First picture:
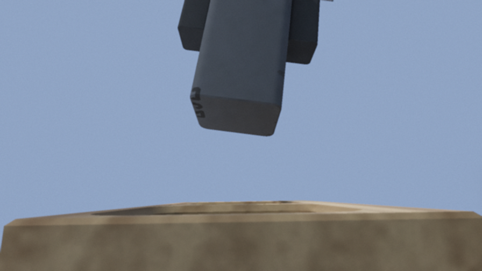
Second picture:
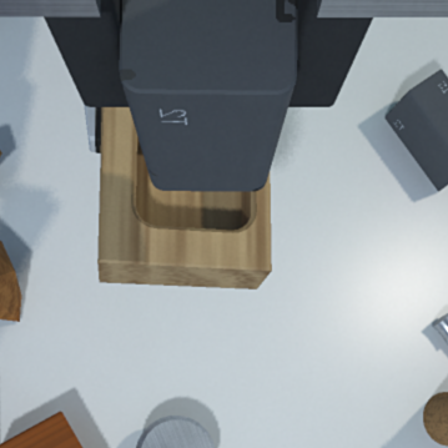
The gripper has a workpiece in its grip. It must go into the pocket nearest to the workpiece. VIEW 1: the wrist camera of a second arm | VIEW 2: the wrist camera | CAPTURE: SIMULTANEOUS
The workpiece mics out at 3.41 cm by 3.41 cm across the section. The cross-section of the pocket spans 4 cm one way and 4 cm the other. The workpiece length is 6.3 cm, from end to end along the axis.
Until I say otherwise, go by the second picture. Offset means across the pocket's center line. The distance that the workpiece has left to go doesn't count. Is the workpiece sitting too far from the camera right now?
No

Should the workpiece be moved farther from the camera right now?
Yes

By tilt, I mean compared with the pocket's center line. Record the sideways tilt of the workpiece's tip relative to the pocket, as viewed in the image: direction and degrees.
Right, 6°

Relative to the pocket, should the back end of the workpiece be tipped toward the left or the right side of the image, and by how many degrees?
Toward the right side, 6 degrees

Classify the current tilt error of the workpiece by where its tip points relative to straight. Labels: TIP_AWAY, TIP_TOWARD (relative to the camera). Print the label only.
TIP_AWAY

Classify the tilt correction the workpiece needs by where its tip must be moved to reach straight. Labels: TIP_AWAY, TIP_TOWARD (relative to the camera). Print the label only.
TIP_TOWARD
